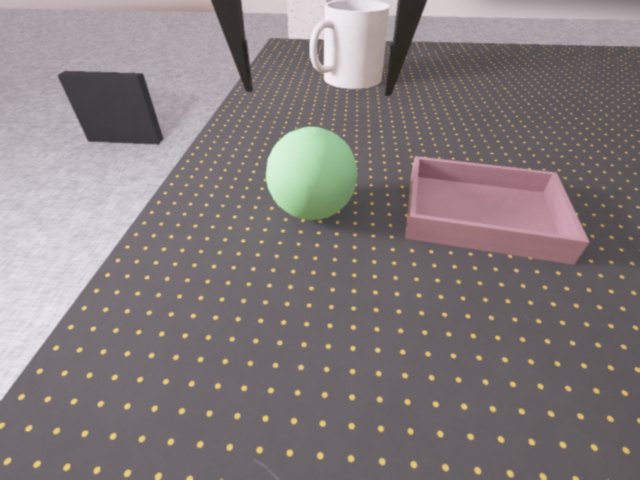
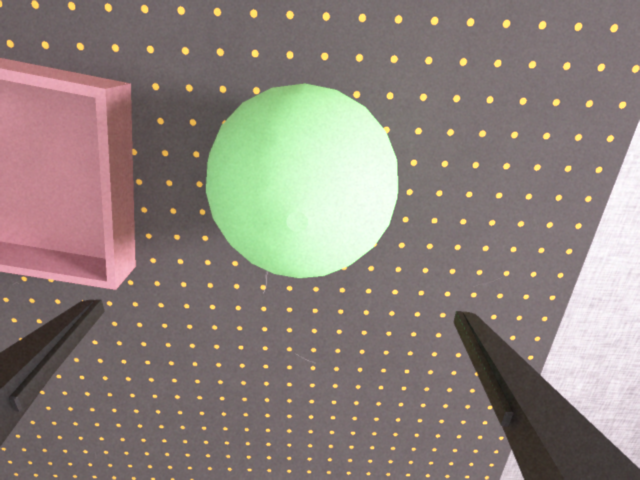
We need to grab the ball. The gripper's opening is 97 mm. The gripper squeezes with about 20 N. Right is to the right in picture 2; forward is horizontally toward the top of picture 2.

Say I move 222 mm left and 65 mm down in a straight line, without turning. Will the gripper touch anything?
No.
